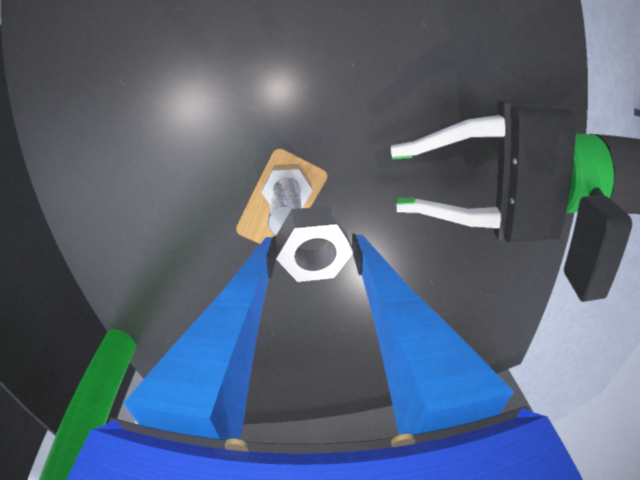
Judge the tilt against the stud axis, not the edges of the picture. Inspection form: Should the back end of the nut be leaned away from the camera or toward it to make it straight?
The back end should be leaned 8° toward the camera.

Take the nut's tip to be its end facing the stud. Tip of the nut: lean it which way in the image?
Right

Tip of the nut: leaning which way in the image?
Left

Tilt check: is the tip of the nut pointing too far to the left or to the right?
left

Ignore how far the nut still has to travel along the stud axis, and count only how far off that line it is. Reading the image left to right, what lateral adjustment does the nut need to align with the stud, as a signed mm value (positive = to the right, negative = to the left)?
-16 mm
